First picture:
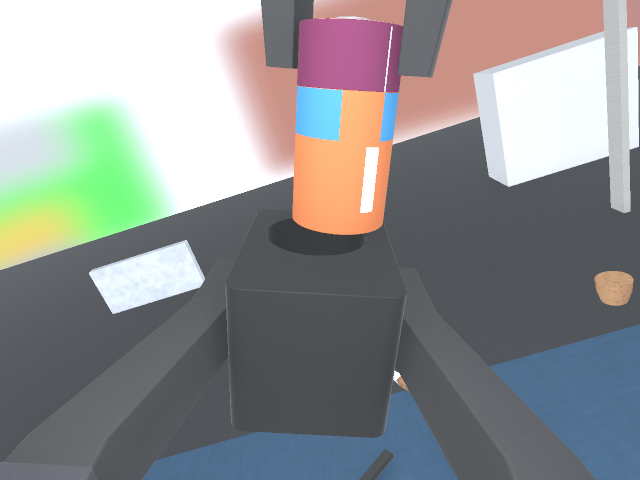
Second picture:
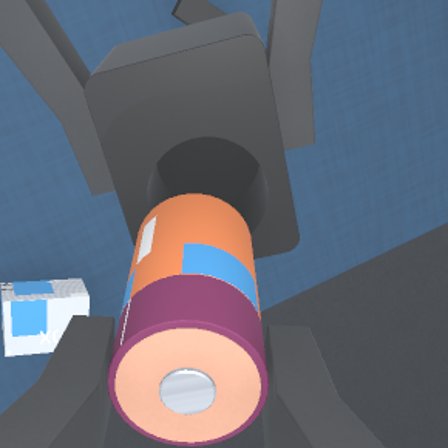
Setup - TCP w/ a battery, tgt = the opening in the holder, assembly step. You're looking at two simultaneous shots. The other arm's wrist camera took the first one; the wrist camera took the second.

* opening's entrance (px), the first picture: (316, 234)
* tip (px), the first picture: (337, 219)
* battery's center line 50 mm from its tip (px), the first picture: (352, 24)
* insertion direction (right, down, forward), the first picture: [-0.06, 0.92, 0.40]
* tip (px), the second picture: (194, 246)
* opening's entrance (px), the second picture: (207, 196)
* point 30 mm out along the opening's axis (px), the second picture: (206, 258)
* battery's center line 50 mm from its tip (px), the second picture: (187, 388)
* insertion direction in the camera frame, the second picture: [0.03, -0.50, 0.87]
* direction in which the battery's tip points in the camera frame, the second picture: [0.03, -0.52, 0.85]
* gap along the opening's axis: 0.5 mm
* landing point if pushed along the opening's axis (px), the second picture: (194, 245)
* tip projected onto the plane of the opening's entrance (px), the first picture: (337, 220)
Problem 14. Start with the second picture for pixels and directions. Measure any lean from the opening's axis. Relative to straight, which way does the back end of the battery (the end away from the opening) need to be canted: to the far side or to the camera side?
Camera side
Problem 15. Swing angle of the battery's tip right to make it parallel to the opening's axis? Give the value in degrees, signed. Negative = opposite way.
0
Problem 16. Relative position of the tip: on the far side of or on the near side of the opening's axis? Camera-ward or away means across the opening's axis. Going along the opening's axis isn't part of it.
far side
